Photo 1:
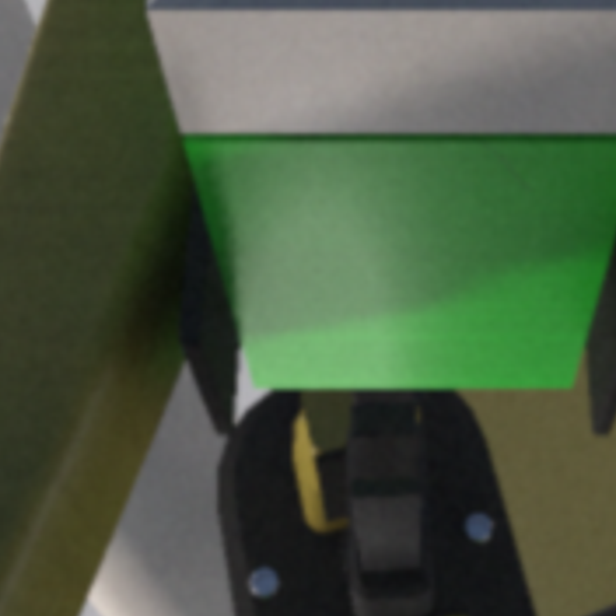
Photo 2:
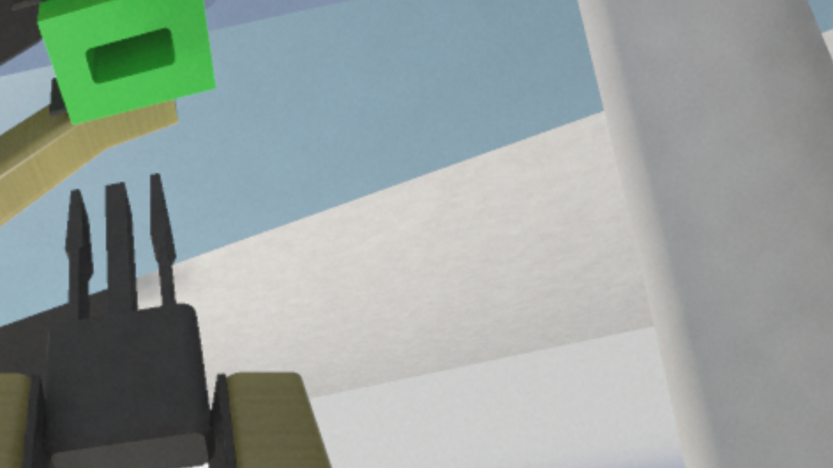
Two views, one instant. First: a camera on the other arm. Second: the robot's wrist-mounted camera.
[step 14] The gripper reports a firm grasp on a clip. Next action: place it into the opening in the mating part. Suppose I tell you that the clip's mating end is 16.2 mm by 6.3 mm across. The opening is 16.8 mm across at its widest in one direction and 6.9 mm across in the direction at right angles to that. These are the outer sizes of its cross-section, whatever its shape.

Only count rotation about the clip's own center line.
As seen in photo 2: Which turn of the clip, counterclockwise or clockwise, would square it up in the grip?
clockwise
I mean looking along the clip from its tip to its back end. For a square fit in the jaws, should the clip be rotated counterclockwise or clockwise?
counterclockwise
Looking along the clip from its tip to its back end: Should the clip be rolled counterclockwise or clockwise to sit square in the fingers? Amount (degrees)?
counterclockwise, 11°
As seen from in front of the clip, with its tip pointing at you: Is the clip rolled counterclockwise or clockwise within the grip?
clockwise
